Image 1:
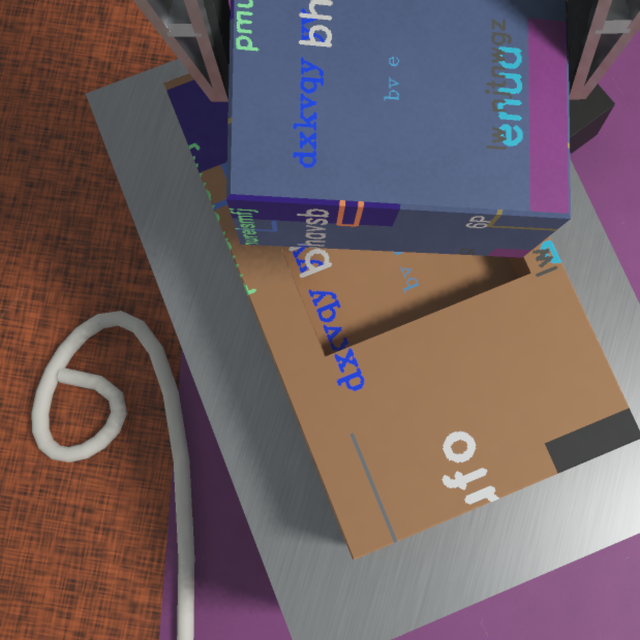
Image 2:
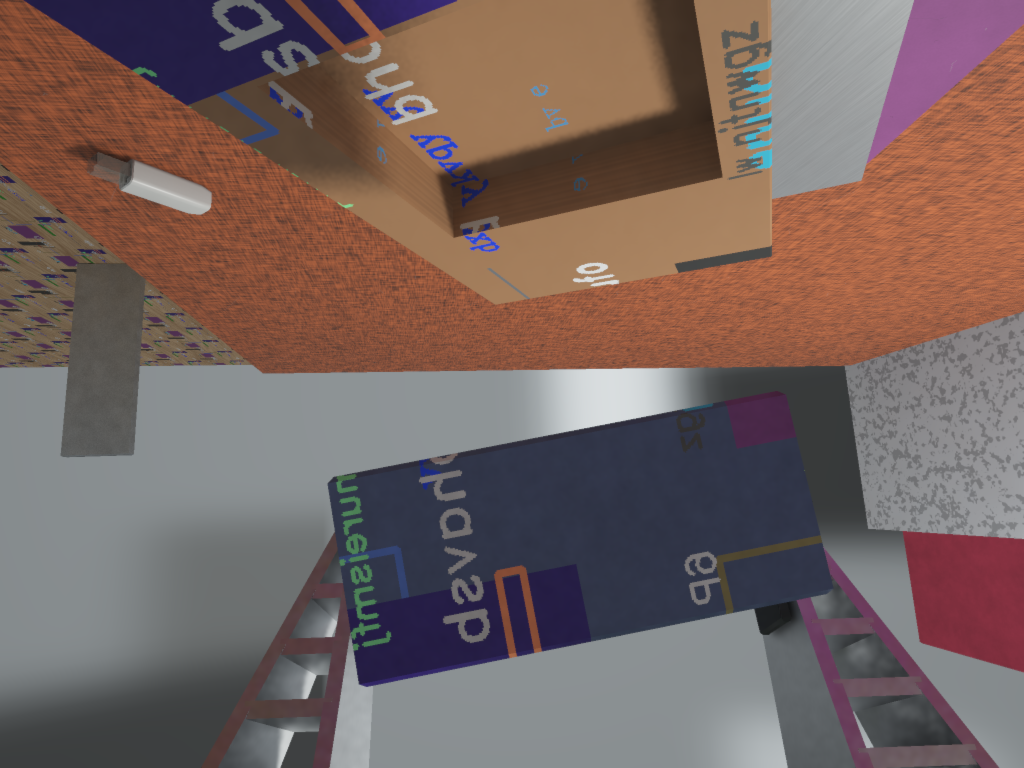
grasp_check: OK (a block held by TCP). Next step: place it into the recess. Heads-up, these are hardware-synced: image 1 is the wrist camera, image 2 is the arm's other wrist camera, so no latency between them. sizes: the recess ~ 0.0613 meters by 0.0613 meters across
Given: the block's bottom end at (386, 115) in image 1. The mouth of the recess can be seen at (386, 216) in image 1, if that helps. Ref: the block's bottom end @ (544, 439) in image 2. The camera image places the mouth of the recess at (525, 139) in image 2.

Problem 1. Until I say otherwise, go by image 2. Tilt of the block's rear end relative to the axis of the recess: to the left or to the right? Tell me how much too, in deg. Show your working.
Leading end at (544, 439)
20 mm back along its center line: (569, 563)
If it were straight, that would be at (551, 567)
The difference has a component of 18.1 px to the right
At about 6.36 px/mm, that's 18.1 / 6.36 = 2.8 mm
Its rear end leans asin(2.8 / 20) = 8° that way, so its leading end points to the left
Answer: 8° right
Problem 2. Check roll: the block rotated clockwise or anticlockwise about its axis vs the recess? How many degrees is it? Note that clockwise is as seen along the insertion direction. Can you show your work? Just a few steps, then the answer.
Across its leading end, its midline runs from (381, 471) to (706, 408)
Matched to the recess, that would run from (404, 467) to (714, 405)
So it's rolled about 22° clockwise
Answer: 22° clockwise
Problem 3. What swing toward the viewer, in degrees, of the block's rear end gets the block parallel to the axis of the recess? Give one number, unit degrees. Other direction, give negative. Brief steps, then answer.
Leading end at (544, 439)
20 mm back along its center line: (569, 563)
If it were straight, that would be at (551, 567)
The difference has a component of 1.1 px away from the viewer
At about 0.74 px/mm, that's 1.1 / 0.74 = 1.5 mm
Its rear end leans asin(1.5 / 20) = 4° that way, so its leading end points toward the viewer
Answer: 4
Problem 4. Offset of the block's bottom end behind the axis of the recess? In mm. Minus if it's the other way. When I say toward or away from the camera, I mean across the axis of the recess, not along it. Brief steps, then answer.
Image 2: leading end at (544, 439), recess at (525, 139)
Image 1: leading end at (386, 115), recess at (386, 216)
Let g be the gap along the axis, d the offset away from image 2's camera, and s the offset to the right in image 2
s ≈ 0.5 mm
In image 2 it looks 45.4 mm out along the axis: 0.85 g + 0.53 d = 45.4
In image 1 it looks 19.1 mm out along the axis: 0.4 g - 0.92 d + 0.02 s = 19.1
Solving: g = 52.2 mm, d = 1.9 mm
Answer: 1.9
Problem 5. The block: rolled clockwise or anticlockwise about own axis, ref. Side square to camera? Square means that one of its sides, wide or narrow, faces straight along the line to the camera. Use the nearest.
clockwise
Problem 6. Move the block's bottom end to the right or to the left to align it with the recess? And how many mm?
0.5 mm left
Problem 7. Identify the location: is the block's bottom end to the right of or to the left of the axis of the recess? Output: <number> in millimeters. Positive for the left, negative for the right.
-0.5
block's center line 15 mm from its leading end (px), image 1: (397, 71)
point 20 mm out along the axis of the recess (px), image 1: (385, 182)
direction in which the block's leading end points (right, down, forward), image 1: [-0.14, 0.06, 0.99]
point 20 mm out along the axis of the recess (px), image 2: (531, 247)
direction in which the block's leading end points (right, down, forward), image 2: [-0.19, -0.98, 0.11]
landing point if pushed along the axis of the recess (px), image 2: (529, 144)
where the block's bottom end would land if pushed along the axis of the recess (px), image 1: (388, 221)
